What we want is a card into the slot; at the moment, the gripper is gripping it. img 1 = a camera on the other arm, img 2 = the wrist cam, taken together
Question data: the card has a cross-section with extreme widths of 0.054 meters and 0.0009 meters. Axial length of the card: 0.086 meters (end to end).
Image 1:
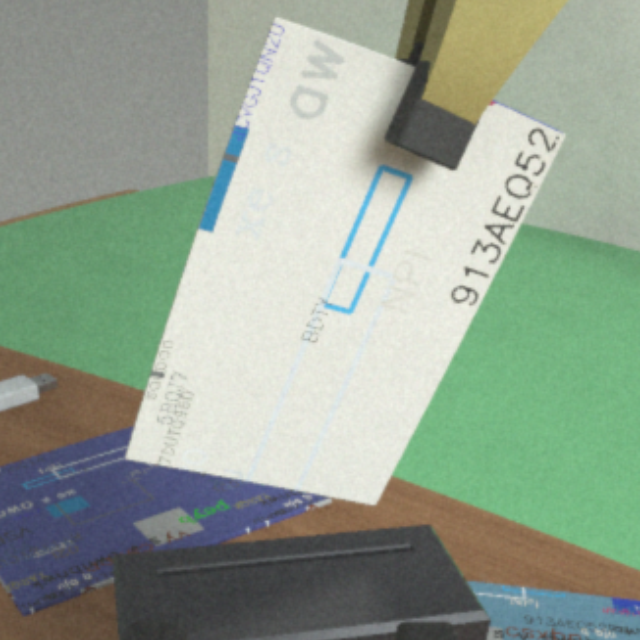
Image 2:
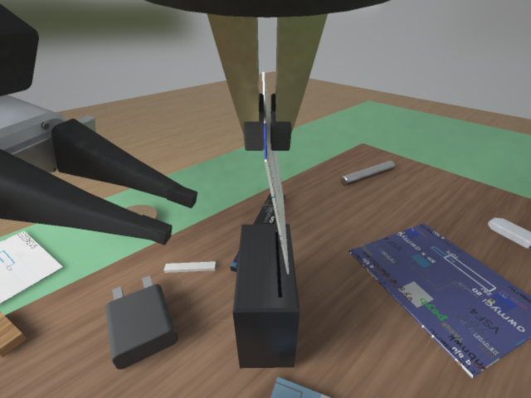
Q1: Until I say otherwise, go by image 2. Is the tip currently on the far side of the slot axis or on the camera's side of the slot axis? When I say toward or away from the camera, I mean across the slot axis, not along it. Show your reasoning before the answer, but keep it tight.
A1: Image 2: tip at (285,232), slot at (278,259)
Image 1: tip at (255,481), slot at (288,559)
Let g be the gap along the axis, d the offset away from image 2's camera, and s the offset to the right in image 2
s ≈ 3.6 mm
In image 2 it looks 16.6 mm out along the axis: 0.69 g + 0.72 d - 0.01 s = 16.6
In image 1 it looks -7.1 mm across the axis (right is positive): -0.99 d - 0.15 s = -7.1
Solving: g = 17.2 mm, d = 6.6 mm
=> far side

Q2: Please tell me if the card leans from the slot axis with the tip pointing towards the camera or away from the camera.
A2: away

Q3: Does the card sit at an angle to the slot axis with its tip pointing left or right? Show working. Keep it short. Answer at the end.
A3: Tip at (285,232)
50 mm back along its center line: (275,176)
If it were straight, that would be at (288,156)
The difference has a component of 11.8 px left
At about 2.06 px/mm, that's 11.8 / 2.06 = 5.7 mm
Its tail end leans asin(5.7 / 50) = 7° that way, so its tip points right
=> right

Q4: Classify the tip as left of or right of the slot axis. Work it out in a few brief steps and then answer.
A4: Tip at (285,232), slot at (278,259)
Gap along the axis ≈ 17.1 mm
Pushed straight in, it lands at (284,252)
Its miss has a component of 5.8 px right
Scale that way ≈ 1.58 px/mm
Offset = 5.8 / 1.58 = 3.7 mm
=> right
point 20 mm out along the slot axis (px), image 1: (291,476)
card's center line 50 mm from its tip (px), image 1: (349,260)
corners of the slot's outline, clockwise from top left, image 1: (160,570), (408,545), (411,549), (161,575)
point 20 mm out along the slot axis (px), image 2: (278,235)
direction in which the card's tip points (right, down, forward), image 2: [0.14, 0.60, 0.79]
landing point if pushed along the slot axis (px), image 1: (255,551)
